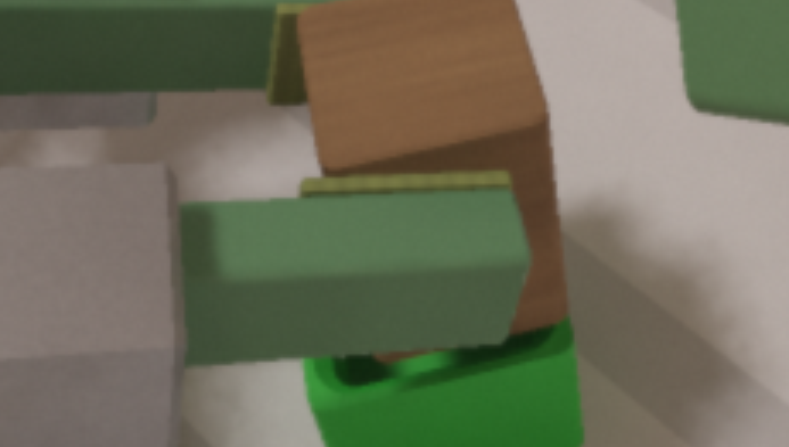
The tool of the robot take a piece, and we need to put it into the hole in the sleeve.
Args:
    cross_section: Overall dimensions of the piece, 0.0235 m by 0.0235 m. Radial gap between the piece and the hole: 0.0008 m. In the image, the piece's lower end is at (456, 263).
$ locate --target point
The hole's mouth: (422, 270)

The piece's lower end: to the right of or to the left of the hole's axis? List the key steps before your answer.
Leading end at (456, 263), hole at (422, 270)
Gap along the axis ≈ 0.1 mm
Pushed straight in, it lands at (457, 264)
Its miss has a component of 34.9 px right
Scale that way ≈ 8.22 px/mm
Offset = 34.9 / 8.22 = 4.2 mm
Answer: Right
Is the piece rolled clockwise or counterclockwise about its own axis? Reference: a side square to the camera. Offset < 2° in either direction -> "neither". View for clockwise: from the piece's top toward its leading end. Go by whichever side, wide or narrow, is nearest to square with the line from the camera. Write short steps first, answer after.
Across its leading end, its midline runs from (365, 285) to (546, 243)
Square to the camera, that would run from (365, 283) to (547, 244)
So it's rolled about 1° counterclockwise
Answer: neither
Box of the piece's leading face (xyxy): [353, 173, 568, 364]
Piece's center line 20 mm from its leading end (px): (437, 161)
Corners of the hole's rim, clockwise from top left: (310, 213), (501, 170), (545, 332), (333, 383)
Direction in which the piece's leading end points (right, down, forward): [0.06, 0.71, 0.70]
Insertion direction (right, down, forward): [0.06, 0.71, 0.70]
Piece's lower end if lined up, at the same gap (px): (422, 270)
